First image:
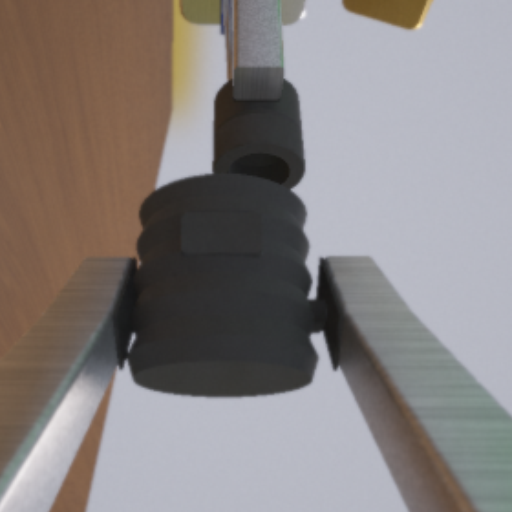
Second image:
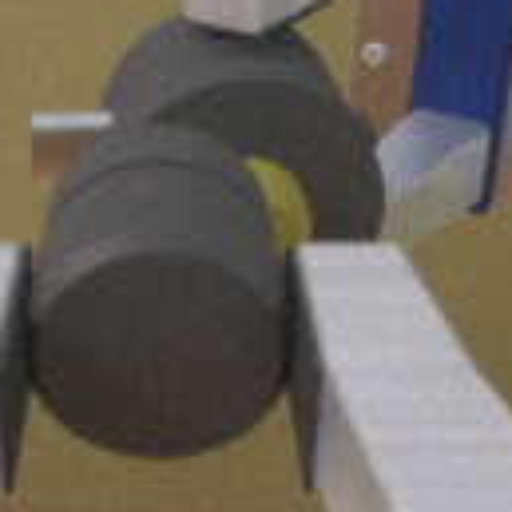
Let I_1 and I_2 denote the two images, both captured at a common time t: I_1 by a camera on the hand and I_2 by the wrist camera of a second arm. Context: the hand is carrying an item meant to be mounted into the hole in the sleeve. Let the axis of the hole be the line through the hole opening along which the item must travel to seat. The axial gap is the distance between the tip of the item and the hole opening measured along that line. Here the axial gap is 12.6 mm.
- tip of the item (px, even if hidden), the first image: [222, 188]
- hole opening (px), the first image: [258, 173]
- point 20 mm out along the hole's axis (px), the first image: [261, 243]
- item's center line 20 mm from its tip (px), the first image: [222, 274]
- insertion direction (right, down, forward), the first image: [0.01, -0.86, 0.51]
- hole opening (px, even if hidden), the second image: [158, 226]
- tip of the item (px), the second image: [254, 243]
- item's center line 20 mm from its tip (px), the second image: [233, 171]
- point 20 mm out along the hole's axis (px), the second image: [158, 148]
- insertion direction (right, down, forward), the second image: [0.00, 0.44, -0.90]
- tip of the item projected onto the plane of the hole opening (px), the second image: [263, 300]
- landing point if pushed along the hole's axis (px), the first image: [223, 142]
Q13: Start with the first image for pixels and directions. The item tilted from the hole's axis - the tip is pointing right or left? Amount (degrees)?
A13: 0 degrees
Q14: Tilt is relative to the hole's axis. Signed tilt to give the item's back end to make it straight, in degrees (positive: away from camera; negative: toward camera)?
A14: -3°
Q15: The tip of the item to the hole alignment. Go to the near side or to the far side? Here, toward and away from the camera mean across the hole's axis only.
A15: far side
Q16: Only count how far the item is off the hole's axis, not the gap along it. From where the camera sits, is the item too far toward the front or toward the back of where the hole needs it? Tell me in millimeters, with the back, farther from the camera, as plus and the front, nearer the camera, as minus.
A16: -11.4 mm
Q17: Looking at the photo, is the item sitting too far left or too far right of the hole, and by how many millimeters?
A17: Too far left, 8.2 mm
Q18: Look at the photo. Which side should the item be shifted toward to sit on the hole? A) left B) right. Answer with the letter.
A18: B
